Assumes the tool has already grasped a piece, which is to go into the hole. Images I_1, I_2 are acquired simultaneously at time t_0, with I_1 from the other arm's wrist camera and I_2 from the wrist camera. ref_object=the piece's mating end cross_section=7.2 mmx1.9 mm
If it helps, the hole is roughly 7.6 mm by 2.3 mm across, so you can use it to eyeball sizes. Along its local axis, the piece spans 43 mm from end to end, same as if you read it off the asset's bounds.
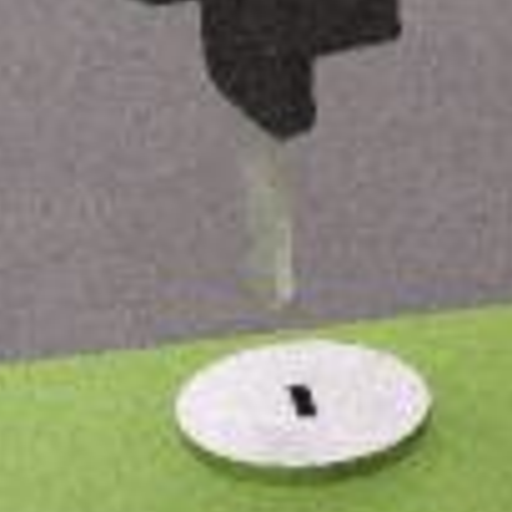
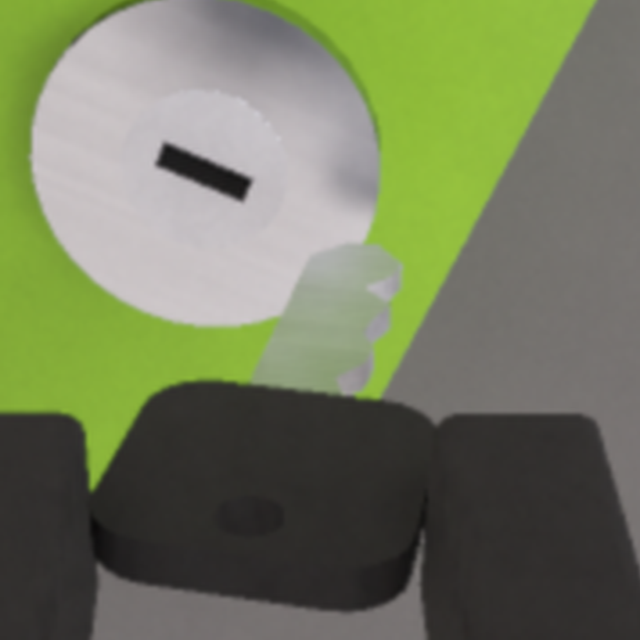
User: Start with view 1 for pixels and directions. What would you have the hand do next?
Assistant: Tilt the piece's tail end 7° to the far side, pivoting on its tip. Turn it 22° clockwise, as seen from its tail end. Shift the piece 3.0 mm right and 13.2 mm to the near side. Then guide it straight in.
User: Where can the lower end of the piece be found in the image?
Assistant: [270, 304]
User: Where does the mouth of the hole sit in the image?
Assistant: [303, 401]
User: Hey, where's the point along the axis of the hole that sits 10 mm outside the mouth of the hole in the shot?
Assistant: [298, 319]
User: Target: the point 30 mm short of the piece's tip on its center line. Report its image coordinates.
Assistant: [257, 64]
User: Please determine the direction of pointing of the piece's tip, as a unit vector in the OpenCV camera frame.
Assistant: [-0.02, 0.77, 0.64]
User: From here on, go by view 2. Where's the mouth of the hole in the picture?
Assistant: [204, 172]
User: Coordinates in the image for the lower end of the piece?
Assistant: [363, 255]
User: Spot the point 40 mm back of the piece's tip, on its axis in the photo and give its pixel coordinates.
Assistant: [244, 548]
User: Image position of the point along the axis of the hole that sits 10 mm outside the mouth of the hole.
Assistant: [185, 228]
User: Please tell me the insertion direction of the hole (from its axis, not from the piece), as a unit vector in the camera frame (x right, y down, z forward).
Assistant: [0.11, -0.59, 0.80]
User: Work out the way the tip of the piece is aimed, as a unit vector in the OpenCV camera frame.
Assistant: [0.22, -0.54, 0.82]
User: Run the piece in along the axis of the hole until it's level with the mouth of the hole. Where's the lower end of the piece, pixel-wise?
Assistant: [367, 225]
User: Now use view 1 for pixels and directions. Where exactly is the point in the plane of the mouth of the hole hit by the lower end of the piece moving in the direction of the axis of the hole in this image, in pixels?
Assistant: [272, 346]
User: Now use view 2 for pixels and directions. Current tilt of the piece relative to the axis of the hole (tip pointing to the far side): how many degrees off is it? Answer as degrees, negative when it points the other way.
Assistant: 2
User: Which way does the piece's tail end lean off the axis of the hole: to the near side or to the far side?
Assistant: near side
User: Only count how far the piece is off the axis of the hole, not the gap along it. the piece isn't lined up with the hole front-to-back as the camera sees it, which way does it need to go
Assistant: forward, toward the camera
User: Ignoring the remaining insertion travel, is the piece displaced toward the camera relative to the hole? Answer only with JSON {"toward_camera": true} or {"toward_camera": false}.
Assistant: {"toward_camera": false}
